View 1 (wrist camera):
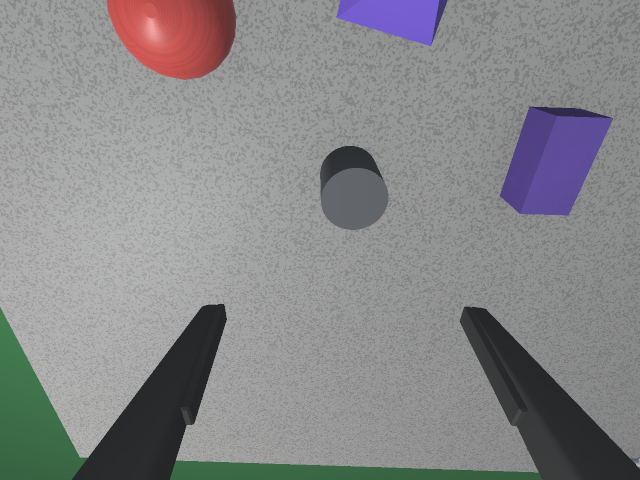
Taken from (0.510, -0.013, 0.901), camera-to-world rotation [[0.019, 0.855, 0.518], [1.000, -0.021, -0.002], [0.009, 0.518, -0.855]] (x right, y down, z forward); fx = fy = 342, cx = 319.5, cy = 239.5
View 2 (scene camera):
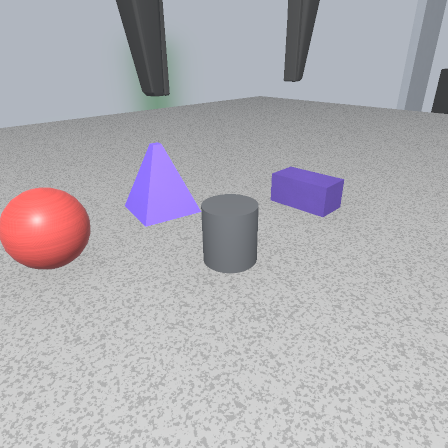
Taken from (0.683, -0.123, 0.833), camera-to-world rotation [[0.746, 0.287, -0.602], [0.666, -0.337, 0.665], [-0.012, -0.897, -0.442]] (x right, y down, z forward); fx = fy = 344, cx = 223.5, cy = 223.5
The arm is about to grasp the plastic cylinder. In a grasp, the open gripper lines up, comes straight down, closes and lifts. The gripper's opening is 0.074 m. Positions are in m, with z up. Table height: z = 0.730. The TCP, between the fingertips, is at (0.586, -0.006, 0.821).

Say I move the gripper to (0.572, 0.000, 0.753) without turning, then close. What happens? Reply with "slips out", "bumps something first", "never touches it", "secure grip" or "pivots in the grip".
secure grip
